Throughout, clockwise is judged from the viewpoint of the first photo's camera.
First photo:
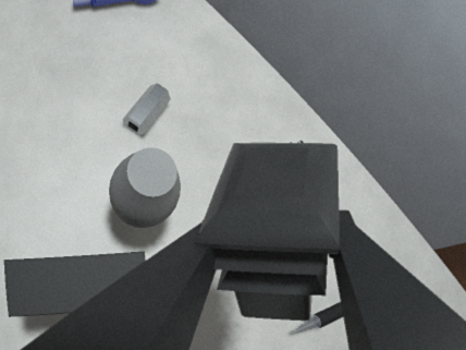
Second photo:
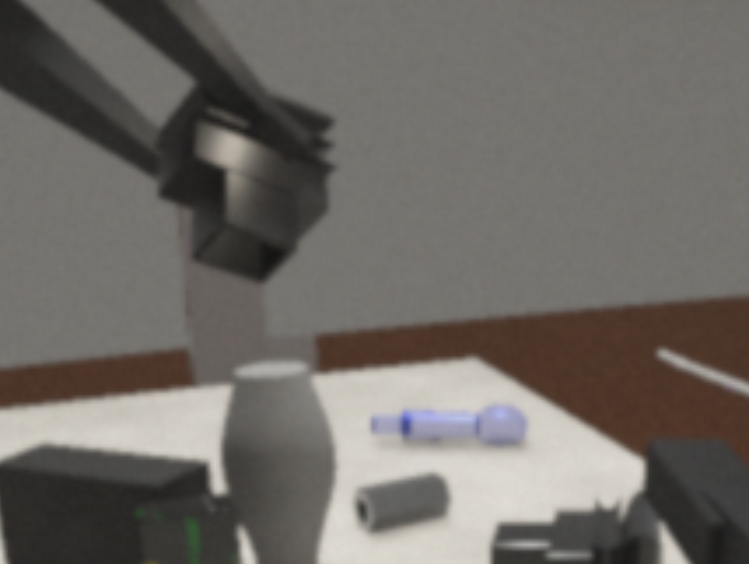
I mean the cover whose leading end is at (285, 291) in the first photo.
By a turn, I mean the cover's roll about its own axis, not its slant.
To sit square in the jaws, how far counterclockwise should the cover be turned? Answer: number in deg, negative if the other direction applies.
4
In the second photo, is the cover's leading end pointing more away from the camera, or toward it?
toward
